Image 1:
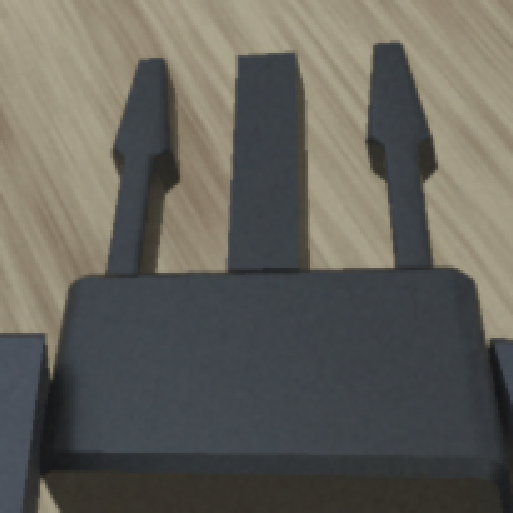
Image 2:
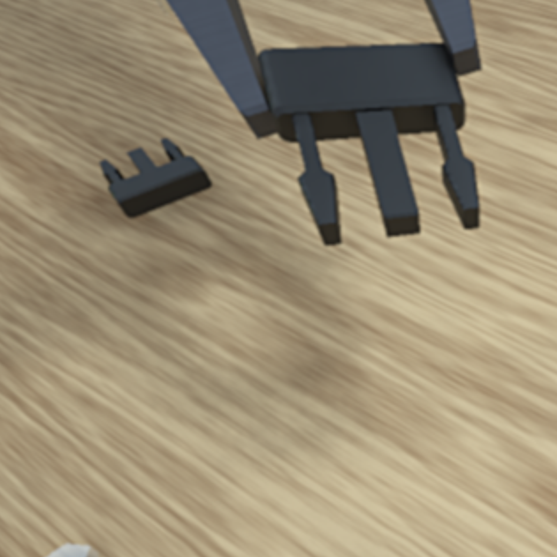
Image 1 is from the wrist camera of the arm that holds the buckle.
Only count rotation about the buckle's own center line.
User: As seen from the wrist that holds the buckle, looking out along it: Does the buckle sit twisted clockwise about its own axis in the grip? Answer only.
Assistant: No

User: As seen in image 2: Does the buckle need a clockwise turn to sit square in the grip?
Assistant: No

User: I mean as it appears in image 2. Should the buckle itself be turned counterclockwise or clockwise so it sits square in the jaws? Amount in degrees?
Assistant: 12° counterclockwise

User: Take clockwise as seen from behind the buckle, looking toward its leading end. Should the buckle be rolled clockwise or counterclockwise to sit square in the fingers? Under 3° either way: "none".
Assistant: Clockwise
